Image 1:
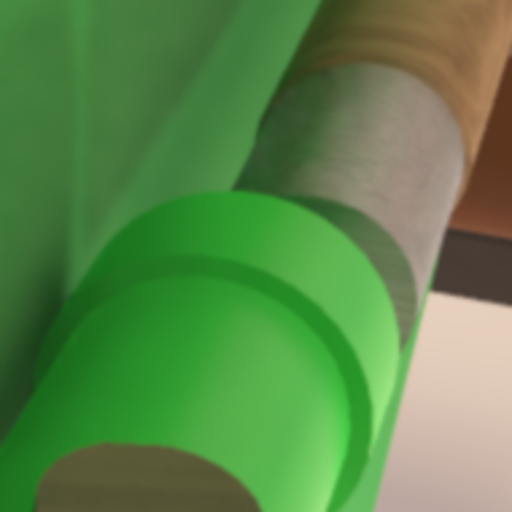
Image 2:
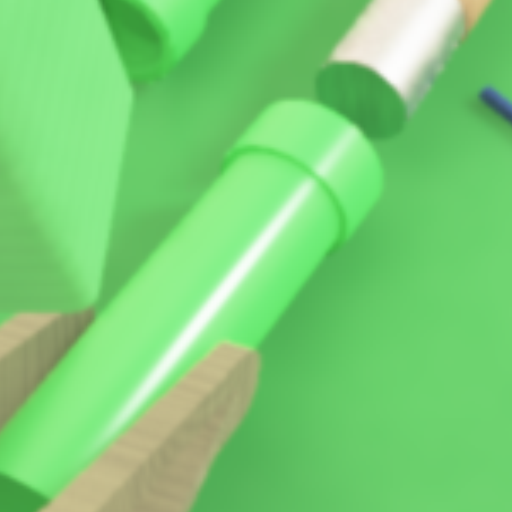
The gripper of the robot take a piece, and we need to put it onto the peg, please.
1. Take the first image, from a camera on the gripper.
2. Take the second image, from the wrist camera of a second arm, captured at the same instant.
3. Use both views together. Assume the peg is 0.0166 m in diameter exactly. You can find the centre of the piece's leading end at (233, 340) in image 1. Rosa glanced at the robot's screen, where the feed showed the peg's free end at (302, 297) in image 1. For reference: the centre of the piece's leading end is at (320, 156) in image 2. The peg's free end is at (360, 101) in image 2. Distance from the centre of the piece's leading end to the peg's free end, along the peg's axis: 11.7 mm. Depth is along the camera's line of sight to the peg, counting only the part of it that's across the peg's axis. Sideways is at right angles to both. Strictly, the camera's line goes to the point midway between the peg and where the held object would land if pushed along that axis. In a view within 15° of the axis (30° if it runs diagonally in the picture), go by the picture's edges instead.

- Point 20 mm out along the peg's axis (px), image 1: (247, 430)
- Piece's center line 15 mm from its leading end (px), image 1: (186, 435)
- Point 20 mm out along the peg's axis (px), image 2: (306, 178)
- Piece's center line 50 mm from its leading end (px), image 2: (139, 383)
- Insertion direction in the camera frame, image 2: [0.36, -0.67, 0.65]
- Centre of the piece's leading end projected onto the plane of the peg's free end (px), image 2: (351, 112)
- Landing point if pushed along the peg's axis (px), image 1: (266, 267)

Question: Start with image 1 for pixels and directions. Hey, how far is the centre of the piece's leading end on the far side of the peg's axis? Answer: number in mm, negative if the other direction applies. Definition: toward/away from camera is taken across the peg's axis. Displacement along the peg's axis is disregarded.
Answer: -1

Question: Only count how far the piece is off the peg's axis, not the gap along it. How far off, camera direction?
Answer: 1 mm too close to the camera.

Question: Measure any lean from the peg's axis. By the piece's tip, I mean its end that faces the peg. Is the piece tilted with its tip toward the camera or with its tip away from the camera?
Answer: It's tilted 3° with its tip away from the camera.
